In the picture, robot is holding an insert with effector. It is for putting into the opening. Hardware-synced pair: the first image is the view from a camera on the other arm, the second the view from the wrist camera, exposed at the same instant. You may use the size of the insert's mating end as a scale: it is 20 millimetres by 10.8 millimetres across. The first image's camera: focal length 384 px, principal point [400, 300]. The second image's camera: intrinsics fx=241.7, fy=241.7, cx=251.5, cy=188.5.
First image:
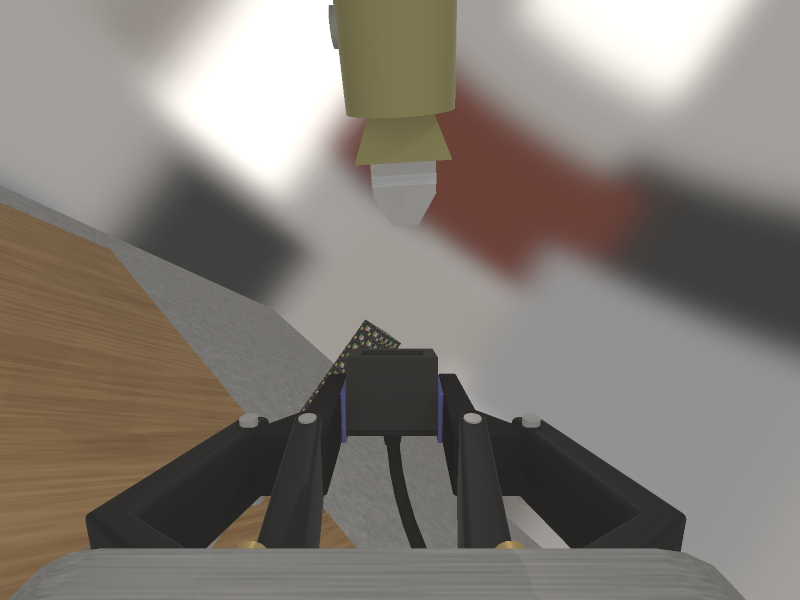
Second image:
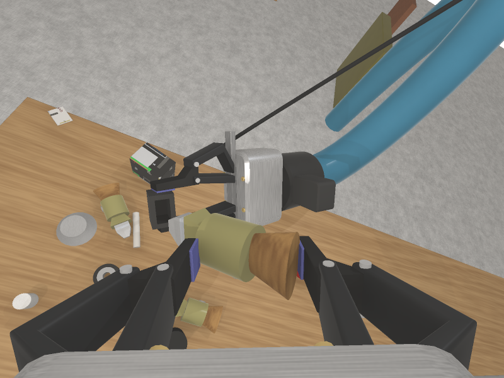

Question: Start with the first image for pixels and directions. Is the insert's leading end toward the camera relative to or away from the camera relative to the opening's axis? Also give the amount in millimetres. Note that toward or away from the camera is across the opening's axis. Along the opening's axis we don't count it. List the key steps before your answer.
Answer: The first image: leading end at [405, 223], opening at [392, 352]
The second image: leading end at [171, 224], opening at [163, 211]
Let g be the gap along the axis, d the offset away from the first image's camera, and s the offset to the right in the first image
s ≈ 4.6 mm
In the first image it looks 44.1 mm out along the axis: 0.99 g + 0.14 d = 44.1
In the second image it looks 0.9 mm across the axis (right is positive): -0.95 d + 0.31 s = 0.9
Solving: g = 44.5 mm, d = 0.6 mm
=> away, 0.6 mm

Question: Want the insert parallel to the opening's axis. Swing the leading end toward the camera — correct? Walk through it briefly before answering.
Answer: If it were straight, the insert would be seen about 101° from end-on
It's seen about 69° from end-on
Its back end leans 101 - 69 = 32° toward the camera, so its leading end points away from the camera
=> yes

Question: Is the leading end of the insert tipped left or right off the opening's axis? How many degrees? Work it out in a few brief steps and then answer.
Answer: Leading end at [405, 223]
50 mm back along its center line: [397, 50]
If it were straight, that would be at [405, 77]
The difference has a component of 9.1 px left
At about 3.24 px/mm, that's 9.1 / 3.24 = 2.8 mm
Its back end leans asin(2.8 / 50) = 3° that way, so its leading end points right
=> right, 3°

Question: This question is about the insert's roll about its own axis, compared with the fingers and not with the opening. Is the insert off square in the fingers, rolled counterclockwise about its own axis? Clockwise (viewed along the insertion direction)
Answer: no

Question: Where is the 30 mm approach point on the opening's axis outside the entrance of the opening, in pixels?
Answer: [392, 265]

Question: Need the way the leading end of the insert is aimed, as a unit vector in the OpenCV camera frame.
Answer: [0.05, 0.84, 0.53]

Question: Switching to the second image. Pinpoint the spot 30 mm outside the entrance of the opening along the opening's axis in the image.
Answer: [169, 223]

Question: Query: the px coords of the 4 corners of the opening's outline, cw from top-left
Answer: [154, 200], [169, 198], [171, 221], [157, 224]

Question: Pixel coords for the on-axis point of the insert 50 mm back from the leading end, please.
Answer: [230, 245]

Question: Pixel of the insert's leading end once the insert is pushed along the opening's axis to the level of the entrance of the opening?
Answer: [162, 206]

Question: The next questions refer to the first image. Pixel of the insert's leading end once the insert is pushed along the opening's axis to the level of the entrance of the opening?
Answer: [405, 352]
